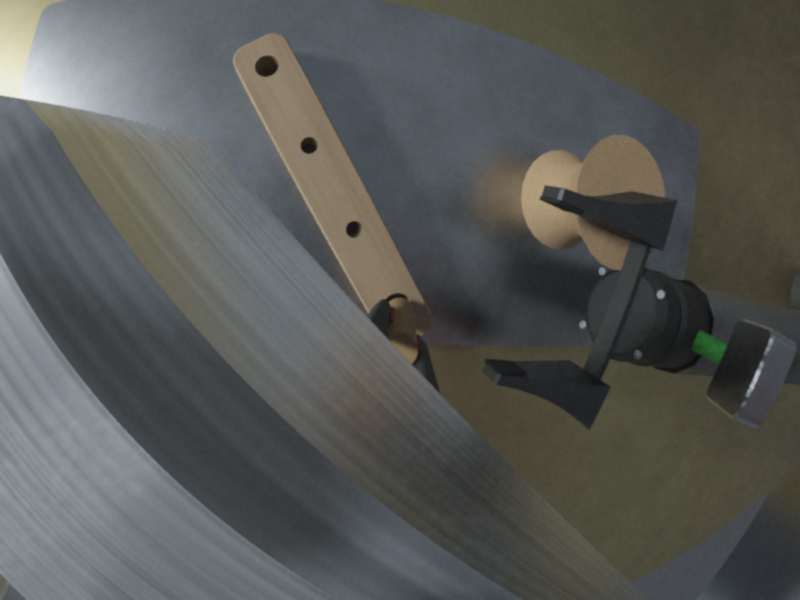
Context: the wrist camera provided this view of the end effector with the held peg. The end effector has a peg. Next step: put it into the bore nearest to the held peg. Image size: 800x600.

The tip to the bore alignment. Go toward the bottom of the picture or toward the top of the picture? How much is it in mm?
1.2 mm up

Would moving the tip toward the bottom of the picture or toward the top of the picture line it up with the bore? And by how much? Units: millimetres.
1.2 mm up

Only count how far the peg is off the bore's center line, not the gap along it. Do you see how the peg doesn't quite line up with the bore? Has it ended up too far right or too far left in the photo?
It's ended up too far right.

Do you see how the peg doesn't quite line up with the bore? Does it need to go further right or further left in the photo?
It needs to go further left.

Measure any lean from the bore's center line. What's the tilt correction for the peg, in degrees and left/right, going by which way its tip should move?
15° left

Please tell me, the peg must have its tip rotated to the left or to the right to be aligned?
To the left.

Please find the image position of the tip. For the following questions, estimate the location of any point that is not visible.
[399, 312]

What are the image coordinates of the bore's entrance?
[397, 308]

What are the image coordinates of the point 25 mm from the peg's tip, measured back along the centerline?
[399, 326]

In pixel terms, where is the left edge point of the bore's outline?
[381, 309]

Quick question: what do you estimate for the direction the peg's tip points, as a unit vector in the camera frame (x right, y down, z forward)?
[0.01, -0.25, 0.97]

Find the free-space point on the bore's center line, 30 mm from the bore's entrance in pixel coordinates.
[413, 325]

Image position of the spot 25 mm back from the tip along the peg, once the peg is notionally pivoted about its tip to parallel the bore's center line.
[413, 326]

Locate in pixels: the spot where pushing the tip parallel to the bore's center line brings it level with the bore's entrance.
[398, 310]
